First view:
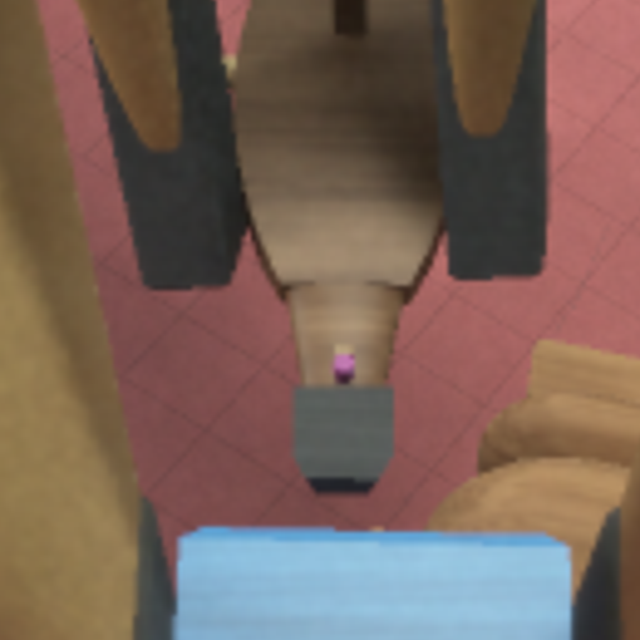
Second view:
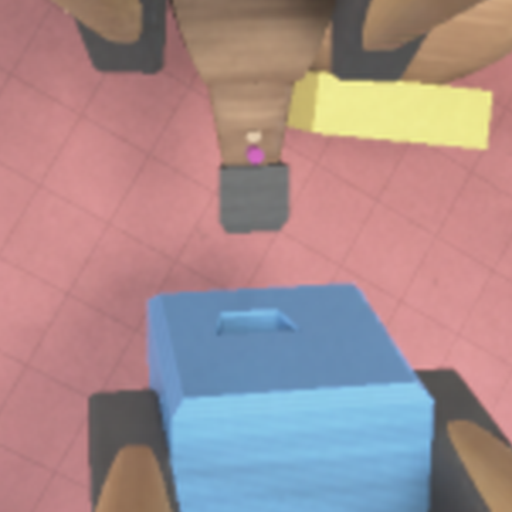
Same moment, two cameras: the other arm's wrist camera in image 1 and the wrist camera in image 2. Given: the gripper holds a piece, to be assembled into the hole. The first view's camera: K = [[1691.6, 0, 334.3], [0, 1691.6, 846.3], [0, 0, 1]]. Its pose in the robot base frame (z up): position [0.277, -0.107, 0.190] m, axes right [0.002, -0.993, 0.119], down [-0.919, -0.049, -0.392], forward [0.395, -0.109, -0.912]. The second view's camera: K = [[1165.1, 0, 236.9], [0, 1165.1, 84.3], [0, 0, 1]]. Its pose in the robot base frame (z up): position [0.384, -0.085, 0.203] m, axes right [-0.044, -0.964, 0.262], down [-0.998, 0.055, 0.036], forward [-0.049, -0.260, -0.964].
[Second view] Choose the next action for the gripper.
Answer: It's lined up and straight, so push it straight in.
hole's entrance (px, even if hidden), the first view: [342, 616]
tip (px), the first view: [342, 486]
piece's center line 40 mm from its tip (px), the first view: [349, 68]
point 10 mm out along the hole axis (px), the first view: [344, 502]
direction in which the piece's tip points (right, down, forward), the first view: [-0.02, 0.98, -0.22]
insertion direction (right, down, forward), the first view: [-0.02, 0.98, -0.22]
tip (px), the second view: [251, 228]
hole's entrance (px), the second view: [253, 321]
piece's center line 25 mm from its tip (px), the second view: [251, 15]
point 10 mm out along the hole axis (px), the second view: [253, 241]
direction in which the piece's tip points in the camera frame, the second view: [0.00, 0.97, 0.23]
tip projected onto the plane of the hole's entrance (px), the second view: [250, 320]
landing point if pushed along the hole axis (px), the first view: [338, 617]

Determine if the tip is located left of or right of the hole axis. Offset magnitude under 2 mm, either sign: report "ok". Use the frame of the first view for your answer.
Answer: ok
